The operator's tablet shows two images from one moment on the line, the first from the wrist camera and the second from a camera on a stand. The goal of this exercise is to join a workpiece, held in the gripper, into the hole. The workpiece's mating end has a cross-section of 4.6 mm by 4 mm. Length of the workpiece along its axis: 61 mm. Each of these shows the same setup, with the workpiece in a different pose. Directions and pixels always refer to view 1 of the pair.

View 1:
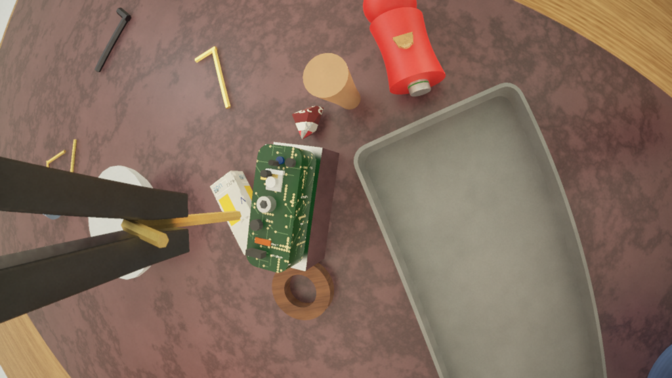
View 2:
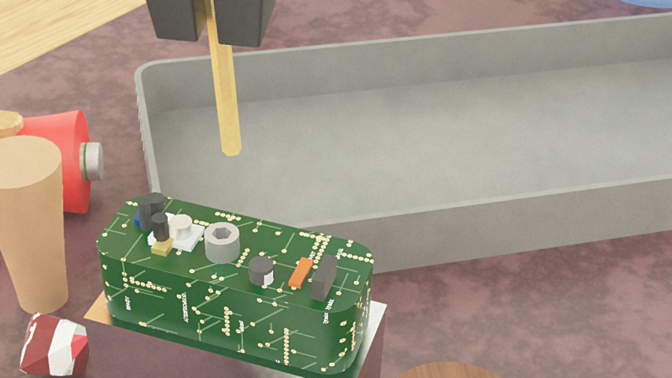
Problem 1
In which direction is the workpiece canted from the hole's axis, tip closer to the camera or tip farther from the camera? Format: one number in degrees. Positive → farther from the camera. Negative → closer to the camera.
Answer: -8.0
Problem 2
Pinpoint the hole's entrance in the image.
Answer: (263, 204)
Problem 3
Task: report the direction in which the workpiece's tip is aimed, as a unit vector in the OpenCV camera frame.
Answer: [0.42, -0.01, 0.91]

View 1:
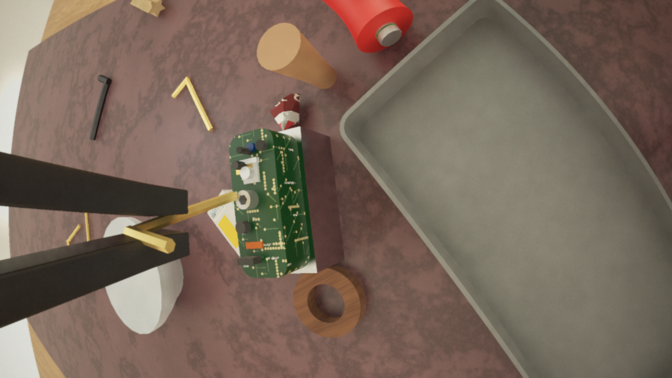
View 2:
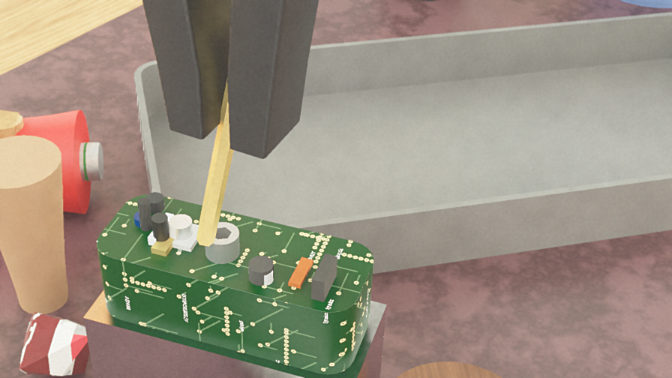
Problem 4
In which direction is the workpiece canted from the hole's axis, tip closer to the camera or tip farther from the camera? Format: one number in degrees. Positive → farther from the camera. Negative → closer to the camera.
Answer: 1.5
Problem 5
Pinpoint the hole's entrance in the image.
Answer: (242, 199)
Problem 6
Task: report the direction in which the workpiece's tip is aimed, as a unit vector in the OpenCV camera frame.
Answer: [0.36, -0.20, 0.91]

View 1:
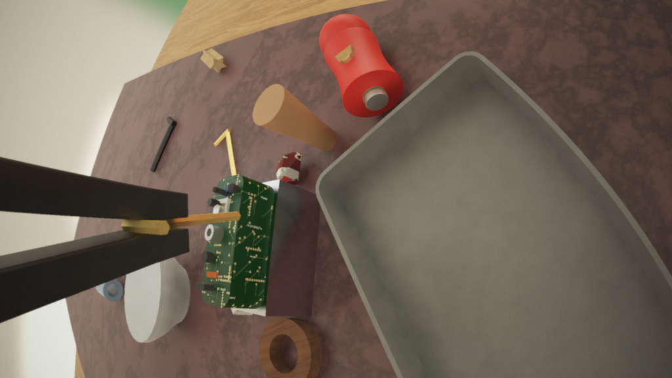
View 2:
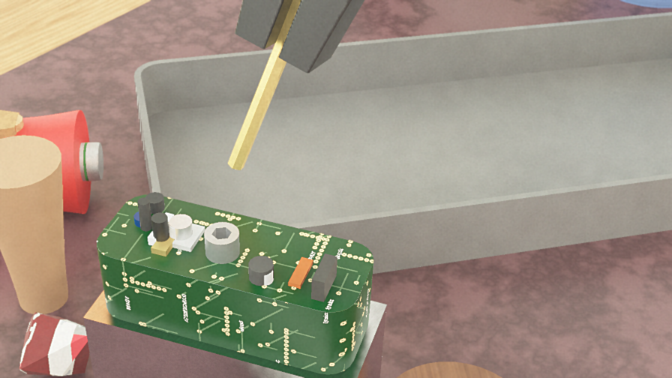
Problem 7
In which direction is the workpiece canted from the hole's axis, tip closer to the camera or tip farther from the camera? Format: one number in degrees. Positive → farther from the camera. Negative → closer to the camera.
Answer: 16.1
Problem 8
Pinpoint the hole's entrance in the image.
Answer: (209, 232)
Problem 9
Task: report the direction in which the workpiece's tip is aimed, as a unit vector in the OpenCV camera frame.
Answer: [0.40, 0.00, 0.91]
